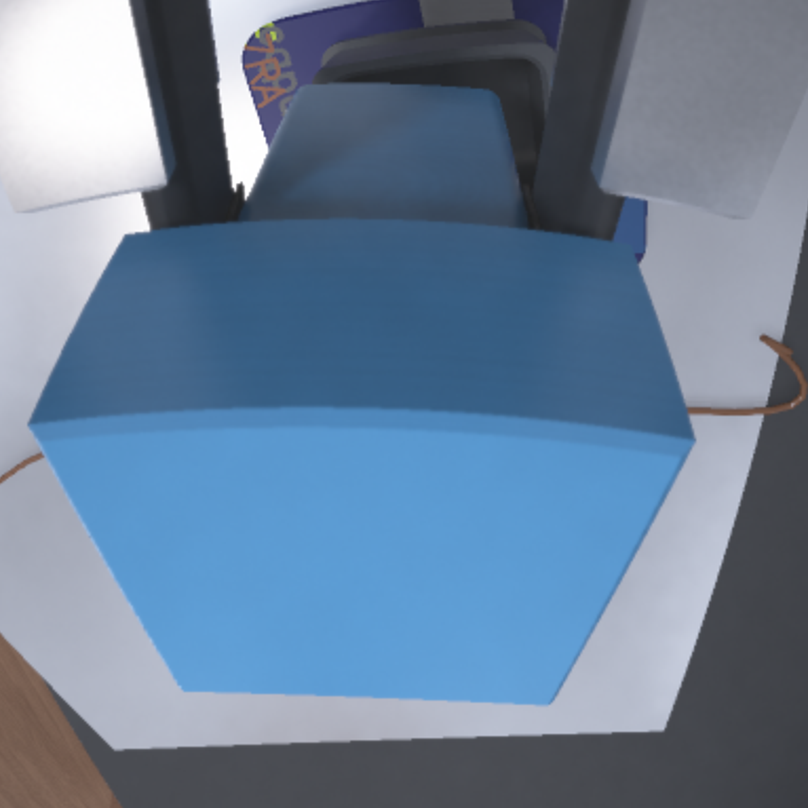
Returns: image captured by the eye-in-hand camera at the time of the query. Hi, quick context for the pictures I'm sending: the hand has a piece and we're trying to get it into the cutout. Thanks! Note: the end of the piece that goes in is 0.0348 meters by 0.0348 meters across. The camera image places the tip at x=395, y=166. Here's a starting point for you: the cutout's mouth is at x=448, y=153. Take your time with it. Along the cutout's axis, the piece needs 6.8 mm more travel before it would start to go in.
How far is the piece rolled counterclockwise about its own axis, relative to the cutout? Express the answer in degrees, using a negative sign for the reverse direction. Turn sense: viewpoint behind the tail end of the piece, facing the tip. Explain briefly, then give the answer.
Across its tip, its midline runs from x=299, y=166 to x=491, y=172
Matched to the cutout, that would run from x=302, y=182 to x=491, y=156
So it's rolled about 12° clockwise
Final answer: -12

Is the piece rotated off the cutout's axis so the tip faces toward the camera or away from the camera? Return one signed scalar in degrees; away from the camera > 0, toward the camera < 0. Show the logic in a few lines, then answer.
Tip at x=395, y=166
50 mm back along its center line: x=381, y=311
If it were straight, that would be at x=379, y=269
The difference has a component of 43.6 px away from the camera
At about 6.46 px/mm, that's 43.6 / 6.46 = 6.7 mm
Its tail end leans asin(6.7 / 50) = 8° that way, so its tip points toward the camera
Final answer: -8

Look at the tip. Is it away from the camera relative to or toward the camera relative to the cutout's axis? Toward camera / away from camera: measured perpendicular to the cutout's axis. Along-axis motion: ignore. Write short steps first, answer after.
Tip at x=395, y=166, cutout at x=448, y=153
Gap along the axis ≈ 6.8 mm
Pushed straight in, it lands at x=396, y=157
Its miss has a component of 6.0 px away from the camera
Scale that way ≈ 4.57 px/mm
Offset = 6.0 / 4.57 = 1.3 mm
Final answer: away

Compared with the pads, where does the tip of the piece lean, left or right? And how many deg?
right, 2°

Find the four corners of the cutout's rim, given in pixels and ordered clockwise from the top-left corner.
x=328, y=82, x=539, y=57, x=555, y=229, x=369, y=247

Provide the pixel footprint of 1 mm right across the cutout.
5.4

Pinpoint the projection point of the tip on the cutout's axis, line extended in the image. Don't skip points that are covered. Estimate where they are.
x=449, y=162
